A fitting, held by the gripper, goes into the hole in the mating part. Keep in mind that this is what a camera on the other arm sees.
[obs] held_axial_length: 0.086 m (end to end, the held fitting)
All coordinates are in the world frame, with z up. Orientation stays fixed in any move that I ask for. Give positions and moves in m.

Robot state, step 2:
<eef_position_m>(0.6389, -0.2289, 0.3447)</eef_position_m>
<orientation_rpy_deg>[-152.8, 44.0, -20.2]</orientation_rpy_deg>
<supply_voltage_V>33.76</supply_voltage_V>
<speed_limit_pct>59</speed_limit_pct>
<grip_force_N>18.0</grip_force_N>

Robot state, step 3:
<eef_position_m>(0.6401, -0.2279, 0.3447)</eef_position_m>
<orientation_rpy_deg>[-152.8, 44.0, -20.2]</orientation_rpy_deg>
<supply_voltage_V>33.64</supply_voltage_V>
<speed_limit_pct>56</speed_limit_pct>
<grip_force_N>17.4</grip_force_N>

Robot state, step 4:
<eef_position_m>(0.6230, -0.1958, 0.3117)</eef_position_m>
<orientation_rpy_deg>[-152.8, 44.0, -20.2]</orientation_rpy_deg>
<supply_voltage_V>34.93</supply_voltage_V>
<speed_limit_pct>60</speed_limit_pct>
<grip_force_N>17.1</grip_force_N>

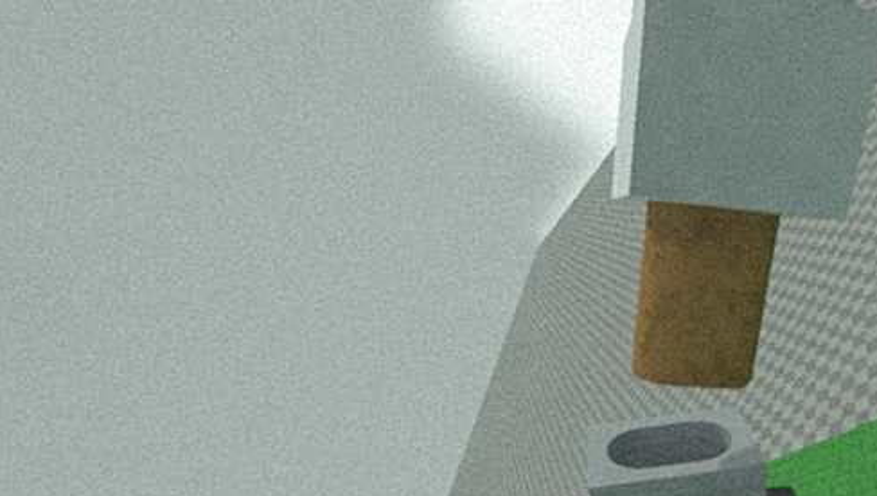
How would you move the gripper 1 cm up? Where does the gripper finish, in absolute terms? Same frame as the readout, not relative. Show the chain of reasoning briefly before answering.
Now at (0.6230, -0.1958, 0.3117)
Move by (0.0000, 0.0000, 0.0100)
x: 0.6230 + 0.0000 = 0.6230
y: -0.1958 + 0.0000 = -0.1958
z: 0.3117 + 0.0100 = 0.3217
Final answer: (0.6230, -0.1958, 0.3217)
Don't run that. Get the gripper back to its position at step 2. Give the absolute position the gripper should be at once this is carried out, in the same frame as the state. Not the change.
(0.6389, -0.2289, 0.3447)
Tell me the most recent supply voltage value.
34.93 V
